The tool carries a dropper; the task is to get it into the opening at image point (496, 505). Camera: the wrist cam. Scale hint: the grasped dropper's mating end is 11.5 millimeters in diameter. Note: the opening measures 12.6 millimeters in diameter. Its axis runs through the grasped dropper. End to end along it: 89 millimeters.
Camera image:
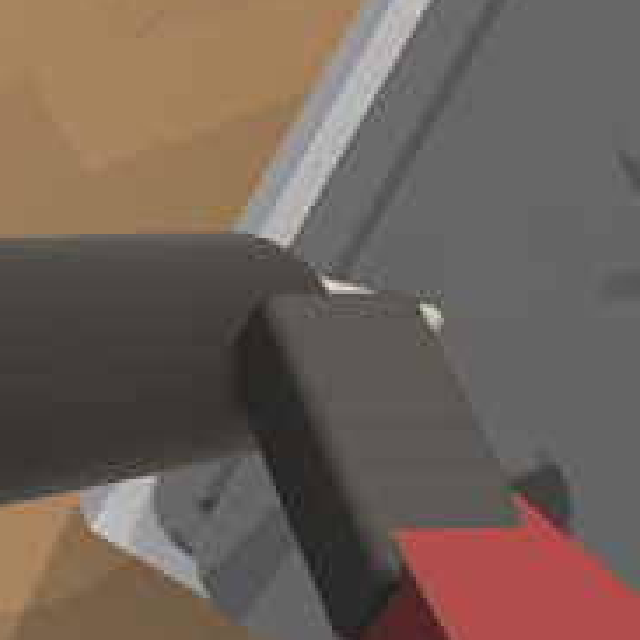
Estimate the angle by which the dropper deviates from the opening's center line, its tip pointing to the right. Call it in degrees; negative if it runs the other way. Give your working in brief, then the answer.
Tip at [427, 319]
50 mm back along its center line: [152, 350]
If it were straight, that would be at [624, 369]
The difference has a component of 447.1 px to the left
At about 17.51 px/mm, that's 447.1 / 17.51 = 25.5 mm
Its back end leans asin(25.5 / 50) = 31° that way, so its tip points to the right
So: +31

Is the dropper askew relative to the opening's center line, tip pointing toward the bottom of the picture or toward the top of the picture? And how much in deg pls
0 deg

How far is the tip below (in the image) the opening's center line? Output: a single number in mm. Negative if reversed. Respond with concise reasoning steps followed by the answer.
Tip at [427, 319], opening at [496, 505]
Gap along the axis ≈ 8.1 mm
Pushed straight in, it lands at [405, 314]
Its miss has a component of 189.6 px toward the top of the picture
Scale that way ≈ 11.98 px/mm
Offset = 189.6 / 11.98 = 15.8 mm
So: -15.8
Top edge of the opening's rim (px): [492, 429]
